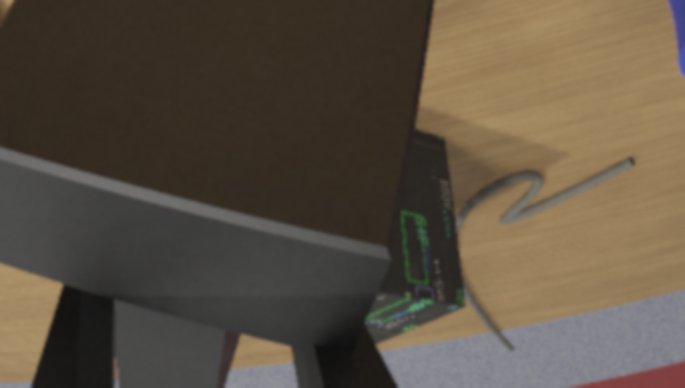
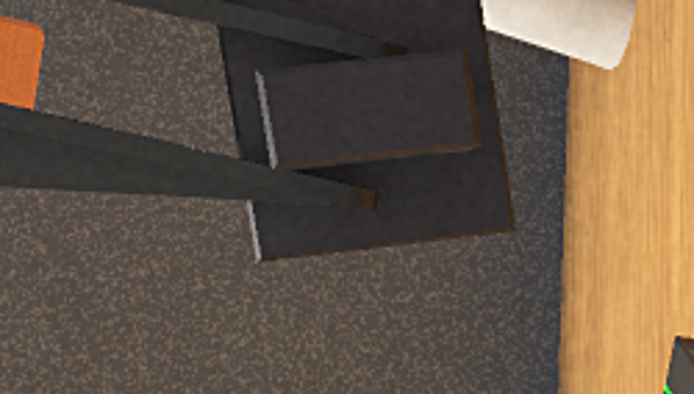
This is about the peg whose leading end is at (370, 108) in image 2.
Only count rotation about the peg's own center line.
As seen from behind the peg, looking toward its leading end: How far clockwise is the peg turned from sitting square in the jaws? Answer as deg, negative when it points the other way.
20
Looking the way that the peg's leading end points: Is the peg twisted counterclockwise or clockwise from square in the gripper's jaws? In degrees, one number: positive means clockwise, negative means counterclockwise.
20
